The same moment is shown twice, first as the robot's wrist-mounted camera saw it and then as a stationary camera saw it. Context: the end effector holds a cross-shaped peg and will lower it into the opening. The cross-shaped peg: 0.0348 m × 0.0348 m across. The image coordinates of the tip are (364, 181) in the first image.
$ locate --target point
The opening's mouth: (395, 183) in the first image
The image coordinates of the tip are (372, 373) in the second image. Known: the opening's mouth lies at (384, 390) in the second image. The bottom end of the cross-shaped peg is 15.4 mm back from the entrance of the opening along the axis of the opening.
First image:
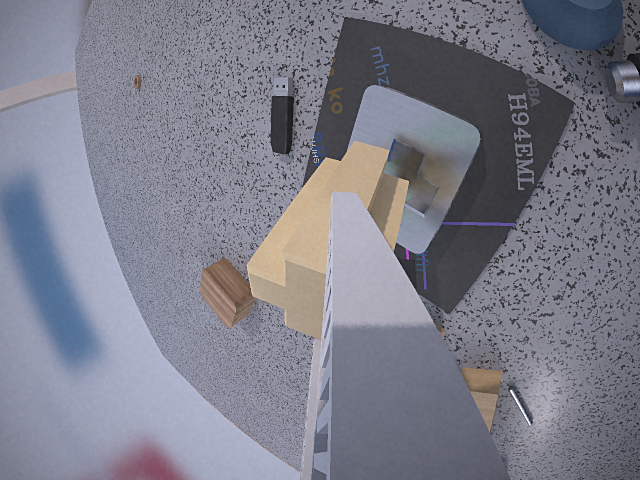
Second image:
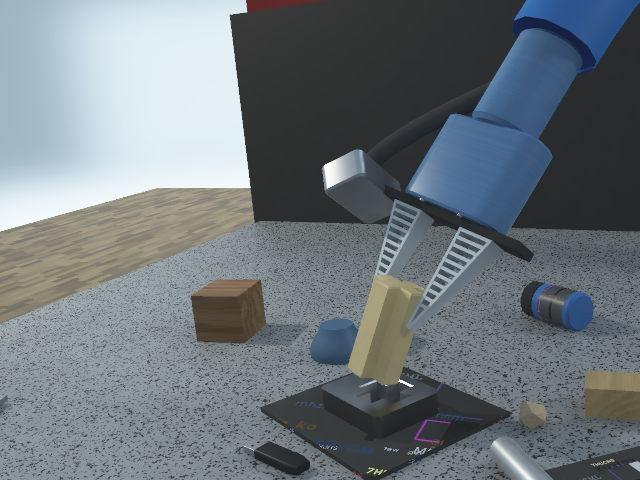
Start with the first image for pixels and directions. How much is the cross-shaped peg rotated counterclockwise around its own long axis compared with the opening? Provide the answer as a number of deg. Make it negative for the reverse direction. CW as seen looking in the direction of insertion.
3
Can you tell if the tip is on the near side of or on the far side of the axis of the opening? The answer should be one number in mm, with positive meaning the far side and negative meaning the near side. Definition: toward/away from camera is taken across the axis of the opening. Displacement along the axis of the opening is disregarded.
5
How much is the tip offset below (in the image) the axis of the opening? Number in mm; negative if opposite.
-7
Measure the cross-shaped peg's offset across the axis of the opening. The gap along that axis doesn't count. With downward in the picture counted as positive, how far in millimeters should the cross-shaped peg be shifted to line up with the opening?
+7 mm
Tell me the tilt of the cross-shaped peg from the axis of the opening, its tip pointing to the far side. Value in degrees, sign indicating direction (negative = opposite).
3
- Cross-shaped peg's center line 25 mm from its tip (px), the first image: (348, 216)
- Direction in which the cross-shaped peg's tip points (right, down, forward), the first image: [0.35, -0.65, 0.67]
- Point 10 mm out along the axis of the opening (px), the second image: (383, 377)
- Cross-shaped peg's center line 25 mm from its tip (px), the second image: (383, 338)
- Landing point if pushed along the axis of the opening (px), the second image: (374, 394)
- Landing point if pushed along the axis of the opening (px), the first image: (380, 174)
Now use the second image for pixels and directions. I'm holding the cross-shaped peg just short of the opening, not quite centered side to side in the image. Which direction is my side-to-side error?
Leftward.
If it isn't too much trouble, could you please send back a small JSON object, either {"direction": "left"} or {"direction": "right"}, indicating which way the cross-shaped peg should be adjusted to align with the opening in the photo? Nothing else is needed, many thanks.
{"direction": "right"}
